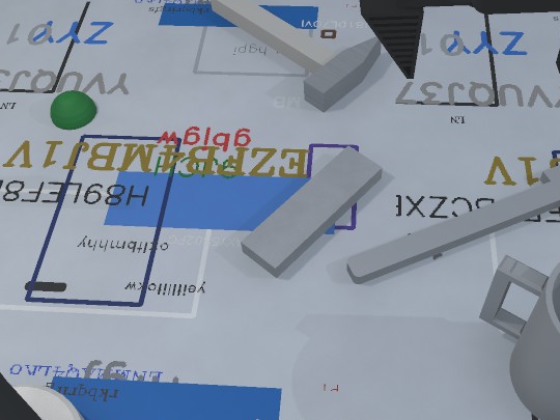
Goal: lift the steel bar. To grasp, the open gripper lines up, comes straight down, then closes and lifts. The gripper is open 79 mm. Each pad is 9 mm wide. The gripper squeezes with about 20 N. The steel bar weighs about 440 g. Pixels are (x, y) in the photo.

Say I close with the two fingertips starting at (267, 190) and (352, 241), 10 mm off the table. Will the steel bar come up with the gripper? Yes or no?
Yes
